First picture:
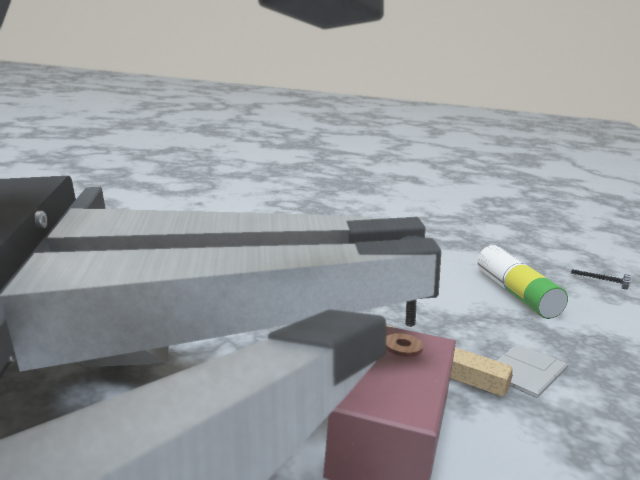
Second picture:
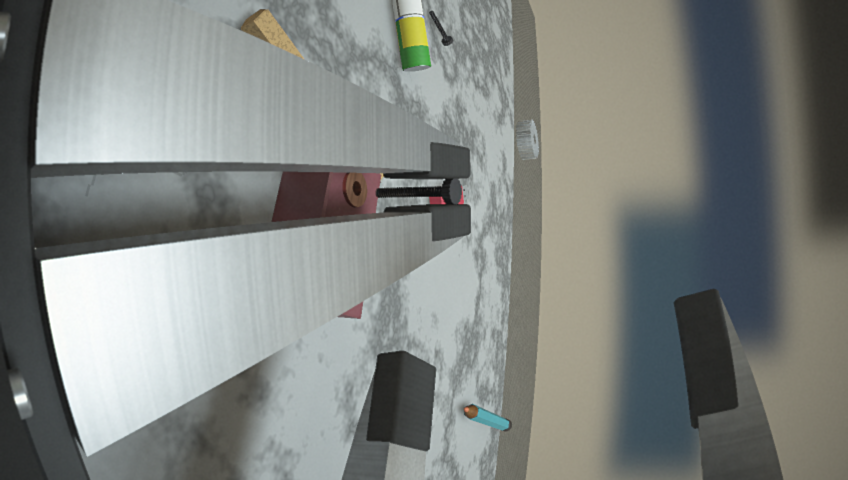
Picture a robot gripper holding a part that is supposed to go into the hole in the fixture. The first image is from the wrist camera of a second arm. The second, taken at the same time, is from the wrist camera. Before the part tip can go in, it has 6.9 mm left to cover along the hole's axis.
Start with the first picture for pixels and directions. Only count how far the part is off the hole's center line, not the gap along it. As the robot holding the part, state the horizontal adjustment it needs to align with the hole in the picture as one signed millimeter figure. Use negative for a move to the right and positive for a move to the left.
+1.2 mm
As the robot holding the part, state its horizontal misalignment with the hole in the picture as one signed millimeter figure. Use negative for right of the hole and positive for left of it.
-1.2 mm
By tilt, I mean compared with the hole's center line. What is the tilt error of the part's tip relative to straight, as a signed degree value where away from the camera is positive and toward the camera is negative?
+5°
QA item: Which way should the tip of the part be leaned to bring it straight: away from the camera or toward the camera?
The tip should be leaned 5° toward the camera.
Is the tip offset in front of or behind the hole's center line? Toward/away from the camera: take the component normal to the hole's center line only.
in front
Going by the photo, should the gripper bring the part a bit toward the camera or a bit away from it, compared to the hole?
A bit away from the camera, 1.7 mm.
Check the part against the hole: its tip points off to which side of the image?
Right
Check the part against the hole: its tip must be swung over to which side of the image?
Left
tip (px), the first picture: (410, 324)
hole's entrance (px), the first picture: (403, 342)
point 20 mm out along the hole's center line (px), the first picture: (412, 278)
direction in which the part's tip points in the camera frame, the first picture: [0.02, 0.92, 0.40]
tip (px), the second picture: (378, 192)
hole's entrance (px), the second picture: (357, 188)
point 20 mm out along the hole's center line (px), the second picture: (416, 181)
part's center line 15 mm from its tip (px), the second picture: (421, 191)
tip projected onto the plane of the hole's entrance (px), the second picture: (358, 194)
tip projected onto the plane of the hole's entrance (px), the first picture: (407, 346)
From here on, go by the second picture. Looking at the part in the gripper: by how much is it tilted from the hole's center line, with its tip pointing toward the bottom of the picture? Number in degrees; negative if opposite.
-3
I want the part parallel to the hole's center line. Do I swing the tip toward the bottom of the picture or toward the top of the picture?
down
